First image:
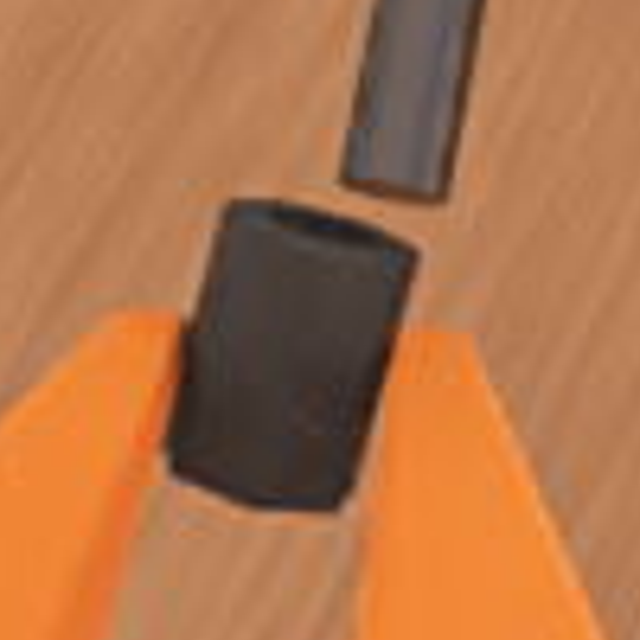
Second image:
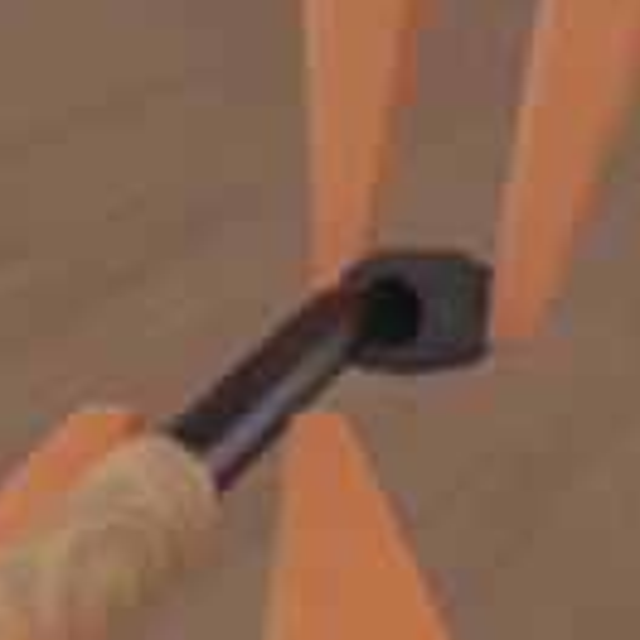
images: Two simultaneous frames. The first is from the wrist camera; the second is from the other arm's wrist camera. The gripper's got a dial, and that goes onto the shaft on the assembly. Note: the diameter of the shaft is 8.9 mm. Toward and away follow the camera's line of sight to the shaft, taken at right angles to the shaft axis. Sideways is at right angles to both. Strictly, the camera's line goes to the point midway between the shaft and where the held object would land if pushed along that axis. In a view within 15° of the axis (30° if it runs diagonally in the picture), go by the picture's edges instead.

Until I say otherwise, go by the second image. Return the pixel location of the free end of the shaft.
(340, 321)

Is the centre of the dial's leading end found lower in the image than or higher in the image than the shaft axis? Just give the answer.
Lower

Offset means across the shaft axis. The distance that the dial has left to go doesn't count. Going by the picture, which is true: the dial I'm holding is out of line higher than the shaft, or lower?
lower

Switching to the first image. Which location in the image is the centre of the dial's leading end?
(323, 228)

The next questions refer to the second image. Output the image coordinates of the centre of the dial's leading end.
(388, 313)

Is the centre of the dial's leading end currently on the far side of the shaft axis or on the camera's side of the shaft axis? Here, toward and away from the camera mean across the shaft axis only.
Camera's side

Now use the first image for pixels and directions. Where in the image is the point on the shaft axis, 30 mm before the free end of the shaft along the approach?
(317, 579)

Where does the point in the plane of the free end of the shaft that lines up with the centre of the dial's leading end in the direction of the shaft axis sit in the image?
(333, 180)

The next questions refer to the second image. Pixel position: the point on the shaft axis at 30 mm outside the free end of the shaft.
(425, 240)

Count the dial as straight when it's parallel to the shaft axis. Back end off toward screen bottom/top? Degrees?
Toward screen bottom, 16°

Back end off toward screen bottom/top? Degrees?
Toward screen bottom, 16°

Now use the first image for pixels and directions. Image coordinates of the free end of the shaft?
(392, 192)

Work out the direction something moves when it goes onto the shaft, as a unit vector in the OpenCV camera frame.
[0.17, -0.96, 0.22]

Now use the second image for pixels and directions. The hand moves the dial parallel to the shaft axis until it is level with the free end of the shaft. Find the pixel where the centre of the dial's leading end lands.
(377, 325)

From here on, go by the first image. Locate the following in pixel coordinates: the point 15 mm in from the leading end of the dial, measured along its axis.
(274, 408)

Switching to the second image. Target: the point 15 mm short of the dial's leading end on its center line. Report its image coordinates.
(436, 310)
